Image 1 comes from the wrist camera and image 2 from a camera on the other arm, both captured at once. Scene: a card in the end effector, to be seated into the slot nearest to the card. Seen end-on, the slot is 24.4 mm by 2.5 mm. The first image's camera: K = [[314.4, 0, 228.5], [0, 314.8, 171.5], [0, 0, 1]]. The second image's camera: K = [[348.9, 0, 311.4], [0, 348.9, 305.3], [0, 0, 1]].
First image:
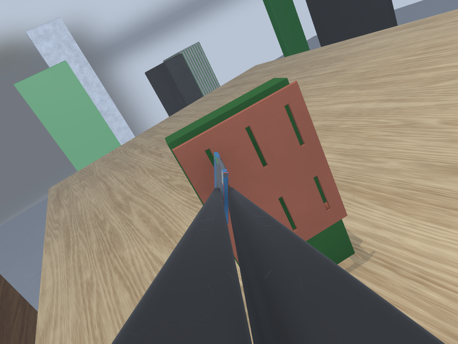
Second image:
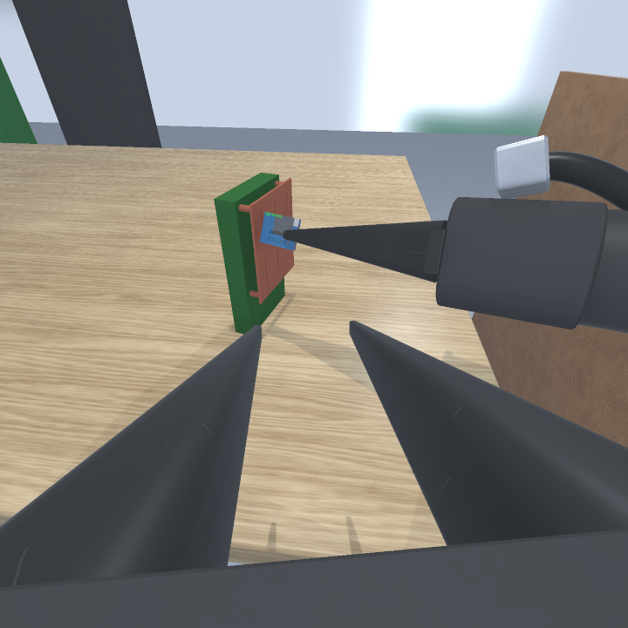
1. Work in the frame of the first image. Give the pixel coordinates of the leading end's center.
(216, 174)
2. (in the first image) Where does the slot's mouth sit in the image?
(217, 169)
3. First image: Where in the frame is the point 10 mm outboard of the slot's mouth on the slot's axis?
(222, 175)
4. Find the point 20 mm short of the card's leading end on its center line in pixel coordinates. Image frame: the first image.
(221, 188)
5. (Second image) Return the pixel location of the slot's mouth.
(262, 224)
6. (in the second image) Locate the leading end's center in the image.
(262, 227)
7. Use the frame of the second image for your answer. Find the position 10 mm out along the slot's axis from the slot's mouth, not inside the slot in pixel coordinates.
(274, 226)
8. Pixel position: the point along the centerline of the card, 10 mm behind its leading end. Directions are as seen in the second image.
(273, 229)
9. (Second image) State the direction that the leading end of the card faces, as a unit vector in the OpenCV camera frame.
[-0.89, -0.28, 0.37]
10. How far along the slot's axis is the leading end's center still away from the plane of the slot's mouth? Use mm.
0.7 mm
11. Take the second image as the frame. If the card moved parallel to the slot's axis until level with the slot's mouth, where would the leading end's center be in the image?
(261, 226)
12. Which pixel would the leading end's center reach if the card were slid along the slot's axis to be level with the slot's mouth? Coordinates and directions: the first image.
(215, 173)
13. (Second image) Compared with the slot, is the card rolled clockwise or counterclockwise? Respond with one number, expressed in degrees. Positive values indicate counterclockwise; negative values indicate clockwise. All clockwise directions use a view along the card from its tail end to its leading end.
-25.4
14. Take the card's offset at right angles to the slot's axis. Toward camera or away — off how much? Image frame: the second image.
1.1 mm toward the camera.
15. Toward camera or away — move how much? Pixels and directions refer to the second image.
1.1 mm away from the camera.
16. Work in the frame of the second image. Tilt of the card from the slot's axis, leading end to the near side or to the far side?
far side
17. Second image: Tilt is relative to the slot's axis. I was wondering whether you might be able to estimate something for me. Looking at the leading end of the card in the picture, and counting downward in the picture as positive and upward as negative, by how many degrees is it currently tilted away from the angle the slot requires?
-2.6°
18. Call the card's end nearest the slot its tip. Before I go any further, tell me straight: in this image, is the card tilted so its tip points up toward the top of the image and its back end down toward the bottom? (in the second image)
Yes
